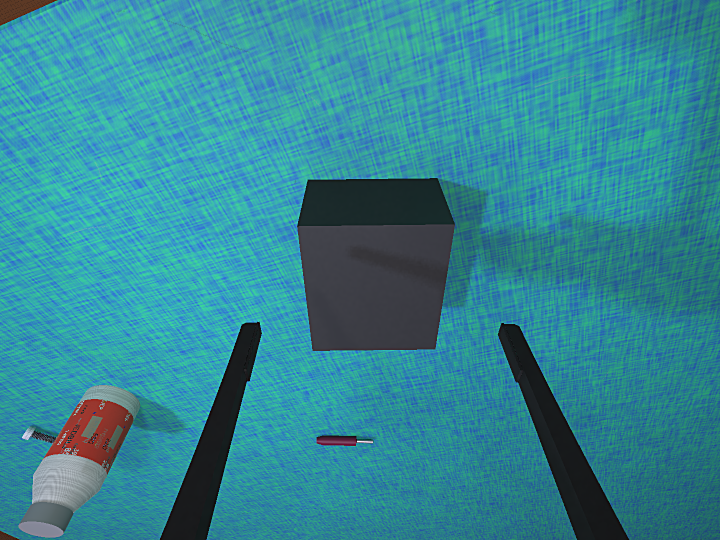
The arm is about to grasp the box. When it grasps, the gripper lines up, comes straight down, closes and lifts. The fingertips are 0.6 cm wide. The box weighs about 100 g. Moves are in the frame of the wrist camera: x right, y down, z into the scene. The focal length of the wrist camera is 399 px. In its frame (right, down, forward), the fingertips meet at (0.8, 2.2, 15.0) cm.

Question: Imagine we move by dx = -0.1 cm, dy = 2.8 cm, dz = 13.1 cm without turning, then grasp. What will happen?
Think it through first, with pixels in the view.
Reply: Open fingertips: (305, 340) and (433, 341)
Their height above the table: 3.5 cm
Way in: clear.
Between the pads: nothing. They close 0.8 cm to the side of it.
Answer: The fingers miss it, and close on air.

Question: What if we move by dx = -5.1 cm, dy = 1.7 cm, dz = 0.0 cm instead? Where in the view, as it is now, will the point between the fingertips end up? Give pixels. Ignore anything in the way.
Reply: (245, 372)

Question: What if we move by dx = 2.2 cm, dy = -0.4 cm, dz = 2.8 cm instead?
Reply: (426, 310)

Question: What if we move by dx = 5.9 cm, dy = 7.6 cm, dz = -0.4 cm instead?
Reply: (542, 537)

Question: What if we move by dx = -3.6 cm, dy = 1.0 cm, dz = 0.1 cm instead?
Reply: (285, 354)
